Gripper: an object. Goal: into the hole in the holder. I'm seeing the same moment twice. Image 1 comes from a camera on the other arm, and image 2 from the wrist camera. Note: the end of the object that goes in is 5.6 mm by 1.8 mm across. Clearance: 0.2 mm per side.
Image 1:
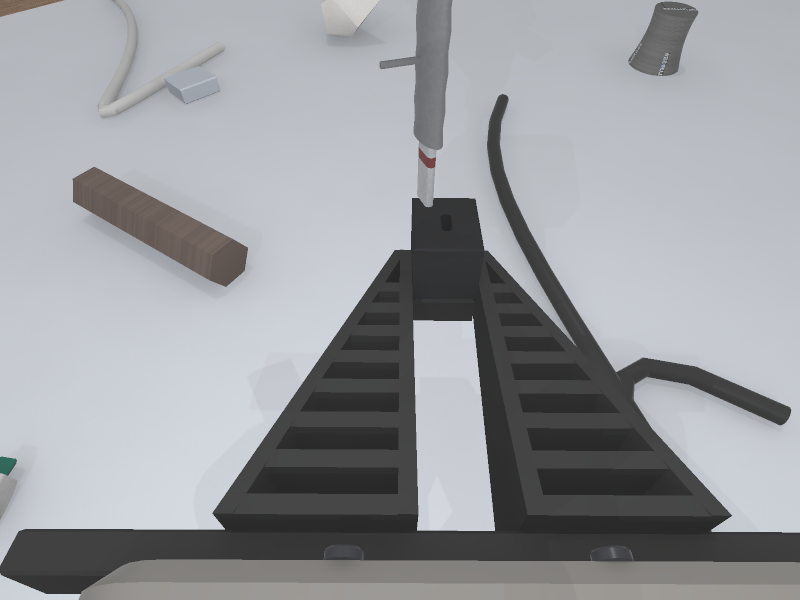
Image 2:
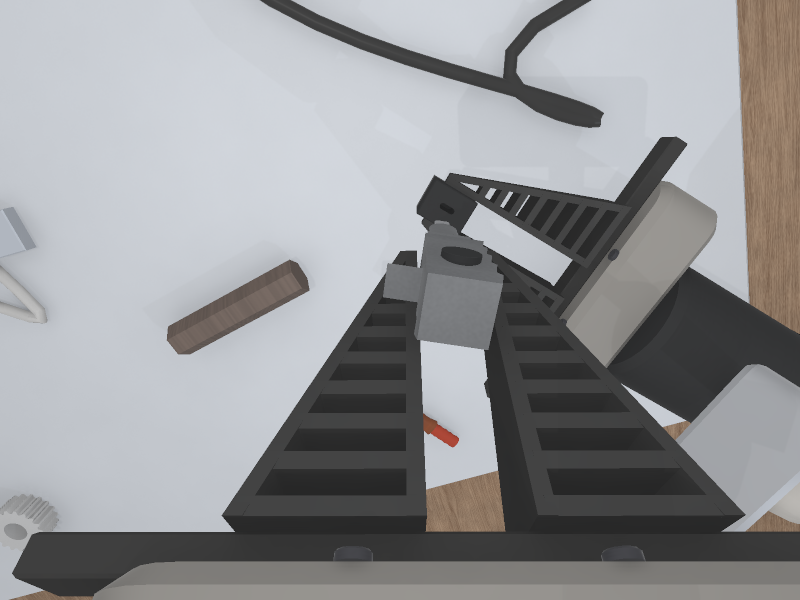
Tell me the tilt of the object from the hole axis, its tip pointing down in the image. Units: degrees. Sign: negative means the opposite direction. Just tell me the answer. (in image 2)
0.2
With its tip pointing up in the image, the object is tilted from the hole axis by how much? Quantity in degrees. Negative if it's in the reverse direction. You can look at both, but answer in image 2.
-0.2
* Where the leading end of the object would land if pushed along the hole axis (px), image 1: (423, 222)
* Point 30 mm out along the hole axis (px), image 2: (452, 221)
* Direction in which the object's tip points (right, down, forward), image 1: [0.00, 0.68, 0.73]
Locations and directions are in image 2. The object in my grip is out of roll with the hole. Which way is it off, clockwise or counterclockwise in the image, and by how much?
Counterclockwise, by 21.6°.
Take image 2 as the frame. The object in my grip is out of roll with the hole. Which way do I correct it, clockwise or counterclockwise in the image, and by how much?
Clockwise, by 21.6°.
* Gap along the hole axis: 5.9 mm
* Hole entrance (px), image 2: (447, 208)
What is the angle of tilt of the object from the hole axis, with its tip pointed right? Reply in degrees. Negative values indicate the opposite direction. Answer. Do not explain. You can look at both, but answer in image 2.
0.9
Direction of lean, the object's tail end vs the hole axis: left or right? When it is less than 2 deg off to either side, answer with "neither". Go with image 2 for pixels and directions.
neither
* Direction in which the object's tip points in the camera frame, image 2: [0.05, -0.33, 0.94]
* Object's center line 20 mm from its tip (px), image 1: (429, 104)
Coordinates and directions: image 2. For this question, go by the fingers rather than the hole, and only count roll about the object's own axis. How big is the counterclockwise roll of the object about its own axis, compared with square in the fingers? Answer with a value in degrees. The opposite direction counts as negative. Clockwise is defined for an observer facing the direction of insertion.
-8.3
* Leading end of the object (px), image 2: (441, 223)
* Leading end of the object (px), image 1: (424, 200)
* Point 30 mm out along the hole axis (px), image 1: (460, 81)
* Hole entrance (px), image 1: (446, 221)
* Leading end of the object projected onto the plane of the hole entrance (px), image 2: (441, 220)
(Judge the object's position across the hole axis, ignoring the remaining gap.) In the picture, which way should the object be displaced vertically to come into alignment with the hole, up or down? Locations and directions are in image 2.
Up
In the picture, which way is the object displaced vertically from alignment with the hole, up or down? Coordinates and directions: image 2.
Down
